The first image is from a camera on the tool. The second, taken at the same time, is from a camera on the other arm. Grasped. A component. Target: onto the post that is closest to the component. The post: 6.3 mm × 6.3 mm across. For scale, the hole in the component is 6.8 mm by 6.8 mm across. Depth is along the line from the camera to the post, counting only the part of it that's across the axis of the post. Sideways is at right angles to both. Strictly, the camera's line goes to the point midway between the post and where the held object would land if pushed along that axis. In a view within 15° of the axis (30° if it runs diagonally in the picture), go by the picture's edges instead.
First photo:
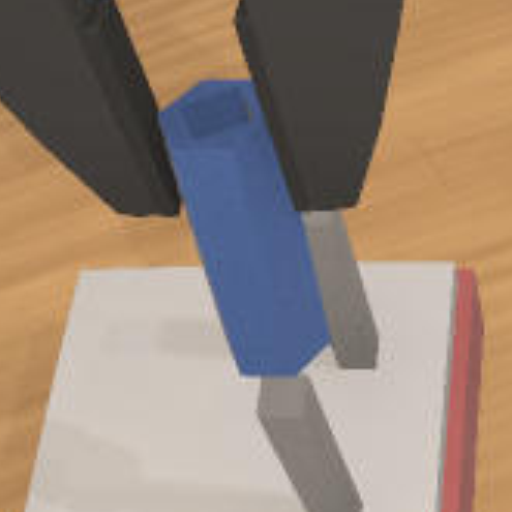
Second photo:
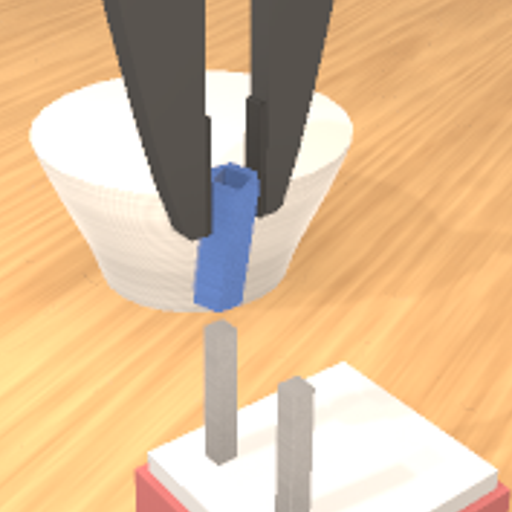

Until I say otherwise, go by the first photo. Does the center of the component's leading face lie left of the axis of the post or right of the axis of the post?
Right

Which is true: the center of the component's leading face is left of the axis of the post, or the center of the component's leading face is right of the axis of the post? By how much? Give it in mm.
Right, 2.3 mm

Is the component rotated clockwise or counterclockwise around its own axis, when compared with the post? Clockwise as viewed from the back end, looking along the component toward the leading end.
Counterclockwise

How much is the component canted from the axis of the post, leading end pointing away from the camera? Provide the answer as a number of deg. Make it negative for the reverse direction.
-10

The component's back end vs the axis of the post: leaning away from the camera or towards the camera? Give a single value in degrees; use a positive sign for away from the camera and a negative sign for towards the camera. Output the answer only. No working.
+10
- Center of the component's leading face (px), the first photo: (278, 341)
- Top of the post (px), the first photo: (282, 394)
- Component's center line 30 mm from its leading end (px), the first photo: (226, 149)
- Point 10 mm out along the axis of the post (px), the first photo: (263, 354)
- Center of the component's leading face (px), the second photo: (216, 295)
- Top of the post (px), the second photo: (220, 328)
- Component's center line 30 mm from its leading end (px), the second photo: (230, 196)
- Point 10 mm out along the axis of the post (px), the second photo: (220, 293)
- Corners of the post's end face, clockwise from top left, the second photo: (202, 326), (223, 318), (238, 329), (217, 338)
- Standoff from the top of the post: 10.8 mm
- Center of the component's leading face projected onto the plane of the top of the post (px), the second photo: (217, 333)
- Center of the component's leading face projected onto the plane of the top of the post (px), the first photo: (297, 386)
